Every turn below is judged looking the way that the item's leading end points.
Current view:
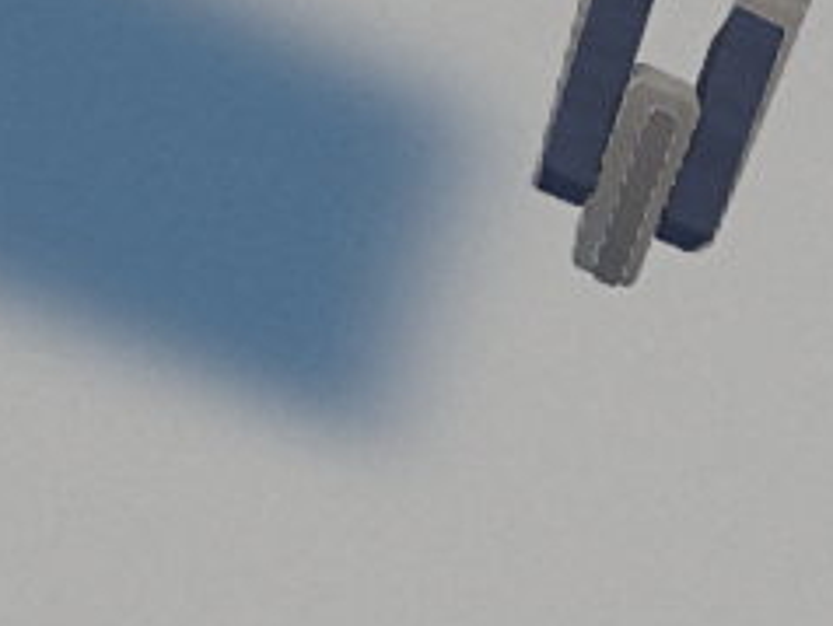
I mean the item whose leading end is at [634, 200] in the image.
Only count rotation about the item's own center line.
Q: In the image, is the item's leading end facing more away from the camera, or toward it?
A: toward
